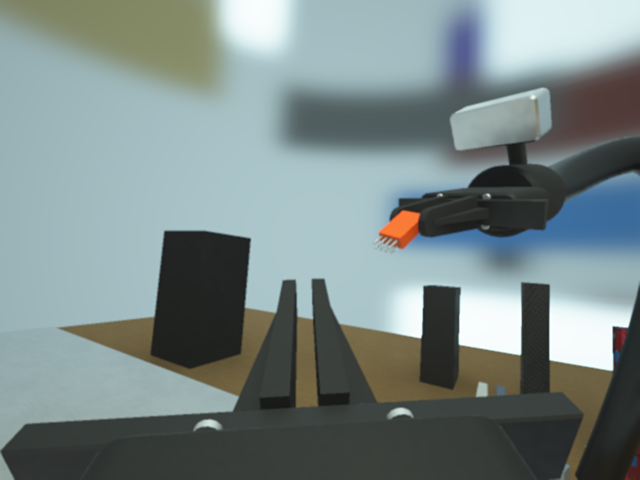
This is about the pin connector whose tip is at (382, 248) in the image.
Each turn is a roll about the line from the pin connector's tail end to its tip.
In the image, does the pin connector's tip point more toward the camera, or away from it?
toward
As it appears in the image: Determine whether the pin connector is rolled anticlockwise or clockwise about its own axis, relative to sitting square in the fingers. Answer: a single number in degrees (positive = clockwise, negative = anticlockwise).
7
